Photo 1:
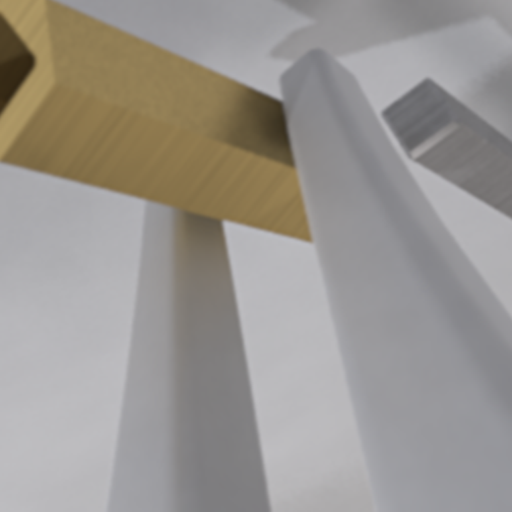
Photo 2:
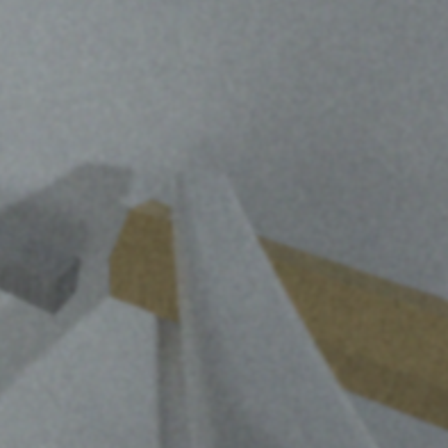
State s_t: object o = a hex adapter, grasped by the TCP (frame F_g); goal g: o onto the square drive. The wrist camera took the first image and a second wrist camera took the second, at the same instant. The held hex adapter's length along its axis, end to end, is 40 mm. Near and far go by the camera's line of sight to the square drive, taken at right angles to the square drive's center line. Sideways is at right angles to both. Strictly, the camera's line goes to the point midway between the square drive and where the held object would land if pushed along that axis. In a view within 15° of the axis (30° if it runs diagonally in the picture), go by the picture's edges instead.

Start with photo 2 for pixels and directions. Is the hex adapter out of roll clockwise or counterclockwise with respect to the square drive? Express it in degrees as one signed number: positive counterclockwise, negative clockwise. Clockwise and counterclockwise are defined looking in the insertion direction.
14
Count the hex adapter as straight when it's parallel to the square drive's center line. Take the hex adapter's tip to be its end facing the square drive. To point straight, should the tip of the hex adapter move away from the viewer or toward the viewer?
toward
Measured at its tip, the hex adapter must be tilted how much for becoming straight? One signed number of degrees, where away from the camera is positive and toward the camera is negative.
-2°
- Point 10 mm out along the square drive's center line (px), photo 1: (375,88)
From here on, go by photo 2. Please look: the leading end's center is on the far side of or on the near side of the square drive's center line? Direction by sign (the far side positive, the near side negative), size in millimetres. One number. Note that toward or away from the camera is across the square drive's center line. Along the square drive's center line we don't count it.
-9
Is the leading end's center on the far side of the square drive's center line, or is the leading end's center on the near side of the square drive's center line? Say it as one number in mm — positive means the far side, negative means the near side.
-9
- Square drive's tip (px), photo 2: (69,287)
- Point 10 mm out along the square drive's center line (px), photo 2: (135,317)
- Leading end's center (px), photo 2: (128,246)
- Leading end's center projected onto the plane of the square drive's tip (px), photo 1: (334,195)
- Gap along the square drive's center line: 8 mm
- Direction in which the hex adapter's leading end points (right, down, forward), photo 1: [0.64, 0.28, 0.72]
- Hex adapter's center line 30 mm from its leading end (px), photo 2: (374,336)
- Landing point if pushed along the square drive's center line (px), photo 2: (74,223)
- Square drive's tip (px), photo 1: (417,116)
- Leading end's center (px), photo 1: (299,178)
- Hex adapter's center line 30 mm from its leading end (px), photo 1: (90,107)
